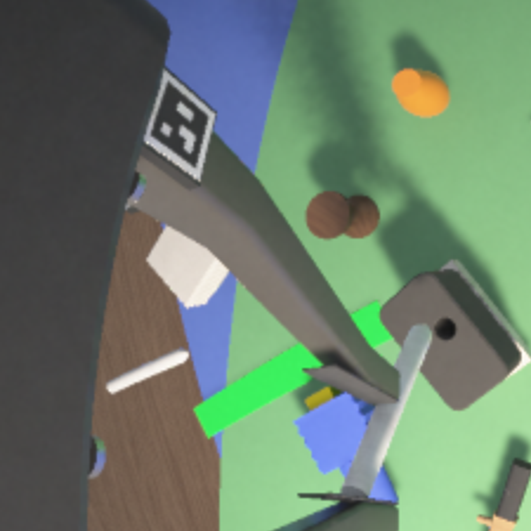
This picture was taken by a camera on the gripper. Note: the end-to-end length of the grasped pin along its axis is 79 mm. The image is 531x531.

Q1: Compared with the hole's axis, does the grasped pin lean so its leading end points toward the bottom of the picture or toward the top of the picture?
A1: Up
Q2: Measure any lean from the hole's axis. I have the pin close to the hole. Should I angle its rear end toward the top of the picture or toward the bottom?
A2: Top
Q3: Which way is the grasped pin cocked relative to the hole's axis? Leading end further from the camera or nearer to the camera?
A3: Nearer
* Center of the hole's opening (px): [445, 328]
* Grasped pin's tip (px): [424, 325]
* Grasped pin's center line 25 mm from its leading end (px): [405, 369]
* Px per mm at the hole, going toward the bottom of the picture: 2.4
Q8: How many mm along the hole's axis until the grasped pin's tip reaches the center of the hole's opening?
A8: Can't tell exactly from this far: about 16 to 42 mm. A closer look would help.
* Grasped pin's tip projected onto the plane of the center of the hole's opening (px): [443, 318]
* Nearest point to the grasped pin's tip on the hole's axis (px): [426, 336]
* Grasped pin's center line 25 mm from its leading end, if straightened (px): [398, 335]
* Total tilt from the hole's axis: 29°
